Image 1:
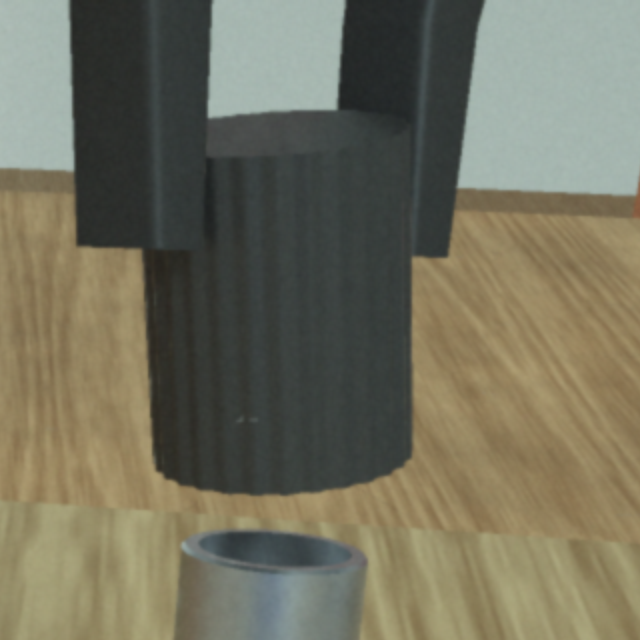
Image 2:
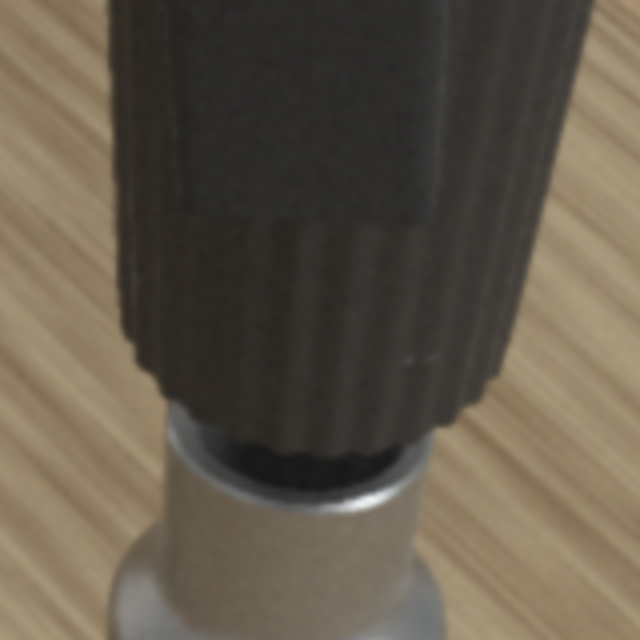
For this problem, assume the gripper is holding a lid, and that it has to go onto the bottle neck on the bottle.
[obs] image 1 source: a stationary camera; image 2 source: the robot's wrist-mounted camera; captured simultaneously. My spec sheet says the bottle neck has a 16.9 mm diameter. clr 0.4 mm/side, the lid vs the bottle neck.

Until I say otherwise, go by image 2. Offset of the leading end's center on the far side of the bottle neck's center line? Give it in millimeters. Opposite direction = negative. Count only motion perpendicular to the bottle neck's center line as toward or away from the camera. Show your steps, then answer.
Image 2: leading end at (316, 305), bottle neck at (300, 417)
Image 1: leading end at (281, 456), bottle neck at (274, 548)
Let g be the gap along the axis, d the offset away from image 2's camera, and s the offset to the right in image 2
s ≈ 0.2 mm
In image 2 it looks 6.5 mm out along the axis: 0.78 g + 0.62 d = 6.5
In image 1 it looks -0.2 mm across the axis (right is positive): 0.68 d + 0.73 s = -0.2
Solving: g = 8.7 mm, d = -0.5 mm
So: -0.5

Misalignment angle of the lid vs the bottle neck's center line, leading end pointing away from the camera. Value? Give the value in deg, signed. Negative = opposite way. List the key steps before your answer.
Leading end at (316, 305)
10 mm back along its center line: (330, 165)
If it were straight, that would be at (334, 147)
The difference has a component of 16.6 px closer to the camera
At about 10.0 px/mm, that's 16.6 / 10.0 = 1.7 mm
Its back end leans asin(1.7 / 10) = 10° that way, so its leading end points farther from the camera
So: +10

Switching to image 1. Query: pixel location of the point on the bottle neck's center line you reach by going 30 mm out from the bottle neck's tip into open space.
(307, 210)

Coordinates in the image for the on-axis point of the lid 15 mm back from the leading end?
(277, 289)

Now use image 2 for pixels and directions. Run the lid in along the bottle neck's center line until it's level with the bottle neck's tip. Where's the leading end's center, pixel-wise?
(302, 422)

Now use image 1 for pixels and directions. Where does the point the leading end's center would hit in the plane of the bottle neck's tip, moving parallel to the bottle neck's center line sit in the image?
(272, 549)
